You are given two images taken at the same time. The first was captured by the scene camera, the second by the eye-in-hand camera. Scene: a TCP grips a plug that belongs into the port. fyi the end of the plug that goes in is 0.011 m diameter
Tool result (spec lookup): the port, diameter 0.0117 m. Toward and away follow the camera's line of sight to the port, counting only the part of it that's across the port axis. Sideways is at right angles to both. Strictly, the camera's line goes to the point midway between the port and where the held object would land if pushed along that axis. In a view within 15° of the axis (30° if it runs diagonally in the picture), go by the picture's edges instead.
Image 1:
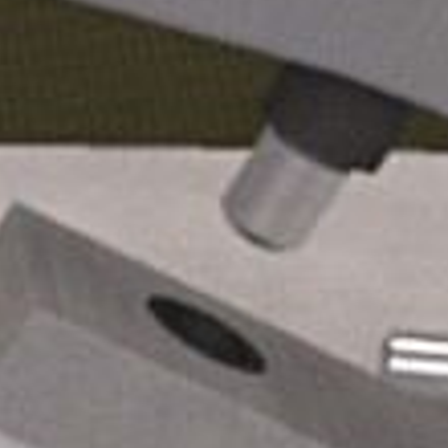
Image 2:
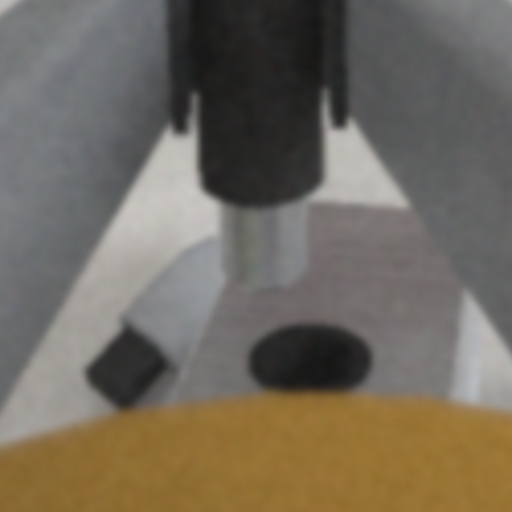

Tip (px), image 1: [253, 234]
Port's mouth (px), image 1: [206, 334]
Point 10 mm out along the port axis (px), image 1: [251, 266]
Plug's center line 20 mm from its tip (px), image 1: [346, 94]
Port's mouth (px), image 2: [309, 360]
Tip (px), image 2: [264, 275]
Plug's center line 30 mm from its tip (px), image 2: [258, 57]
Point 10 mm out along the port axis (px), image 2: [308, 291]
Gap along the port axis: 12 mm
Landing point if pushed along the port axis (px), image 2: [267, 356]
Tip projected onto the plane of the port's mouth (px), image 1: [200, 316]
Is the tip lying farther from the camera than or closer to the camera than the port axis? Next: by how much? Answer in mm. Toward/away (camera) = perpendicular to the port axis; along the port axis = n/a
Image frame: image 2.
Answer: Farther, 1 mm
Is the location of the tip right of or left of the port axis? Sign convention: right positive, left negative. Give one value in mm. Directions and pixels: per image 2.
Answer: -5
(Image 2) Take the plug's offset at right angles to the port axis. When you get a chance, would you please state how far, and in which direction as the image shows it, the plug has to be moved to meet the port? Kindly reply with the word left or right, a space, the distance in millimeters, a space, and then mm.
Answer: right 5 mm
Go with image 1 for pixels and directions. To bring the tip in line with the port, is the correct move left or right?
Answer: Right
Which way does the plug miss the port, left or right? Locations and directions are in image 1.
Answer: left
